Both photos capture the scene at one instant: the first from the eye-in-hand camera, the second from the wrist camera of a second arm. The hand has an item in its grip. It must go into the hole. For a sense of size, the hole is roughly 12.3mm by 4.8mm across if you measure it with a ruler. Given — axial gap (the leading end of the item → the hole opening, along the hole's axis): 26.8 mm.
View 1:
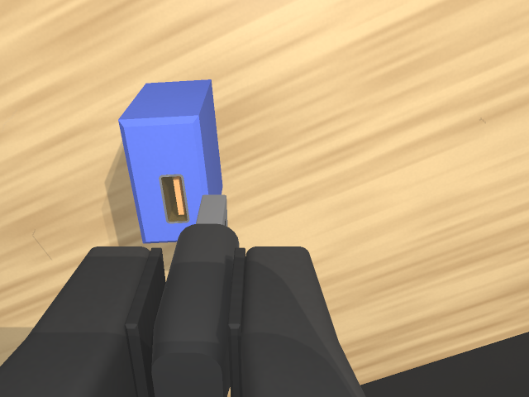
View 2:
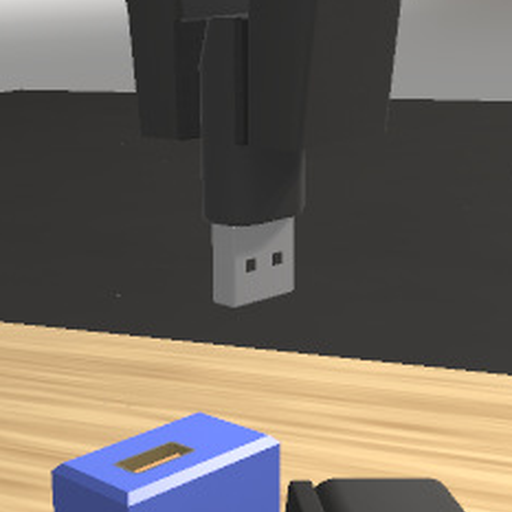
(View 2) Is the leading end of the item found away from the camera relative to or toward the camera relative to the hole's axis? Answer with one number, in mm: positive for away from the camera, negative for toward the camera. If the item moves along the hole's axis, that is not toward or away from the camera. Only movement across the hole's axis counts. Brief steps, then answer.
View 2: leading end at (253, 297), hole at (154, 457)
View 1: leading end at (215, 222), hole at (174, 199)
Let g be the gap along the axis, d the offset away from view 2's camera, and s the offset to the right in view 2
s ≈ 15.4 mm
In view 2 it looks 23.0 mm out along the axis: 0.92 g + 0.4 d - 0.02 s = 23.0
In view 1 it looks 8.6 mm across the axis (right is positive): -0.93 d + 0.37 s = 8.6
Solving: g = 26.7 mm, d = -3.1 mm
Answer: -3.1
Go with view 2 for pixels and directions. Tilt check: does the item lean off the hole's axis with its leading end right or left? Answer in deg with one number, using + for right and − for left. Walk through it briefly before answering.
Leading end at (253, 297)
20 mm back along its center line: (252, 160)
If it were straight, that would be at (253, 160)
The difference has a component of 0.2 px left
At about 7.24 px/mm, that's 0.2 / 7.24 = 0.0 mm
Its tail end leans asin(0.0 / 20) = 0° that way
Answer: 0
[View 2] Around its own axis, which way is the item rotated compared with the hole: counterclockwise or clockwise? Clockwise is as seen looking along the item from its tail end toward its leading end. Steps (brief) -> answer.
Across its leading end, its midline runs from (223, 305) to (282, 289)
Matched to the hole, that would run from (225, 306) to (280, 288)
So it's rolled about 3° clockwise
Answer: Clockwise
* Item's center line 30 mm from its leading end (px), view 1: (197, 333)
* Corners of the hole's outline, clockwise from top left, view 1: (160, 177), (181, 176), (187, 220), (168, 221)
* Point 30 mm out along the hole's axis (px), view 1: (150, 272)
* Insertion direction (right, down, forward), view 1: [0.00, -0.47, 0.88]
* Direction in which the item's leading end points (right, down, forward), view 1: [0.00, -0.47, 0.88]
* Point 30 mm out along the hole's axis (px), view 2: (148, 274)
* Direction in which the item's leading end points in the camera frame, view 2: [0.07, 0.94, 0.32]
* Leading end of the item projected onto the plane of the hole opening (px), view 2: (254, 464)
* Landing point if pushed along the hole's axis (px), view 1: (225, 164)
